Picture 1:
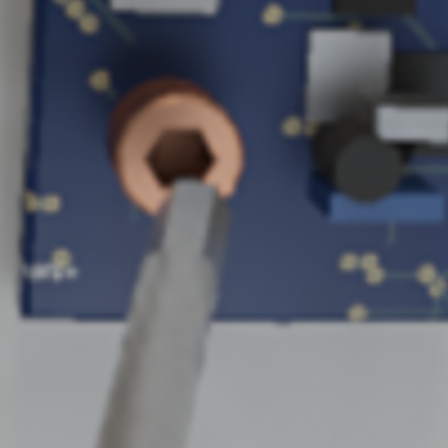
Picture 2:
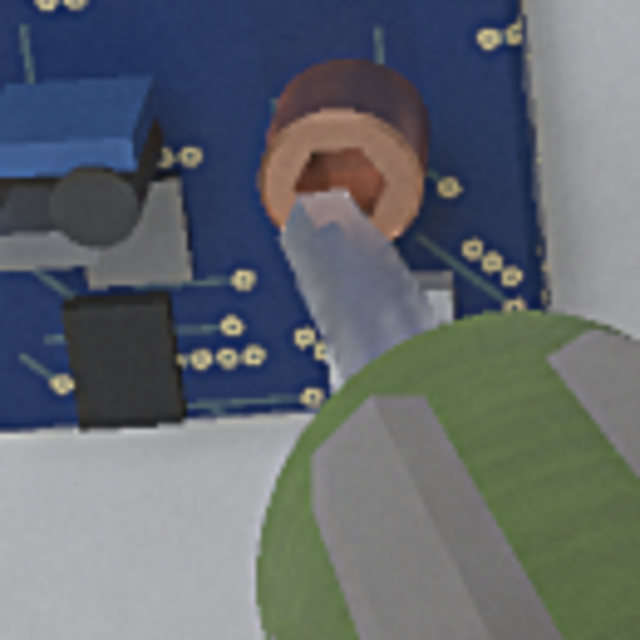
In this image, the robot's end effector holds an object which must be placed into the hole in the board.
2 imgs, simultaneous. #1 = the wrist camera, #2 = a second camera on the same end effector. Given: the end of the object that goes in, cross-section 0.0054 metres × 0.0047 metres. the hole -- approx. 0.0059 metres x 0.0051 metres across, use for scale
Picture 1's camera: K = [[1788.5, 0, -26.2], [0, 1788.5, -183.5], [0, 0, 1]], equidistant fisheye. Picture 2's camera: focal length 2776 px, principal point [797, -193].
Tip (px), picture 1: [195, 208]
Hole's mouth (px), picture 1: [181, 159]

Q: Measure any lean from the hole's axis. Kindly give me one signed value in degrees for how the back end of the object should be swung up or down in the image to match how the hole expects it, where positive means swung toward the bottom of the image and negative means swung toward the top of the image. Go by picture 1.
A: -16°

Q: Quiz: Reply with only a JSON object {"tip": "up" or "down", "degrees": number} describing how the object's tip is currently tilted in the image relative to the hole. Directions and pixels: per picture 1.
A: {"tip": "up", "degrees": 16}
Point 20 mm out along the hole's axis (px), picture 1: [226, 227]

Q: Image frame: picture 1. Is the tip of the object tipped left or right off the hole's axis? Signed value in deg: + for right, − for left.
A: 15

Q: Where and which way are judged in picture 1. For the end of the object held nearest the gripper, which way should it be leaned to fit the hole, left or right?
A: right
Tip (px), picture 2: [325, 230]
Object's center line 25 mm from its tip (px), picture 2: [383, 334]
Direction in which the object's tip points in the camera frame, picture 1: [0.22, -0.30, 0.93]

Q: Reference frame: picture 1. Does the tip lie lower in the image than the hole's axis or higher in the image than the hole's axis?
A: Lower
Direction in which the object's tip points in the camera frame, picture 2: [-0.28, -0.06, 0.96]
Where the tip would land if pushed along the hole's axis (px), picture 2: [339, 161]
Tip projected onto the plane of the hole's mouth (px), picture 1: [177, 180]
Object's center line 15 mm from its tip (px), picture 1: [169, 321]
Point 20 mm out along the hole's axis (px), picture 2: [303, 365]
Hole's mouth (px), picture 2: [340, 186]

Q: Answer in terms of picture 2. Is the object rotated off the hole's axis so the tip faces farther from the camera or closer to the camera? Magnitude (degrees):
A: 20° farther

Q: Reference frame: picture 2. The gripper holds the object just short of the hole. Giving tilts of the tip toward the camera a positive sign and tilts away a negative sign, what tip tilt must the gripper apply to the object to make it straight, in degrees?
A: +20°
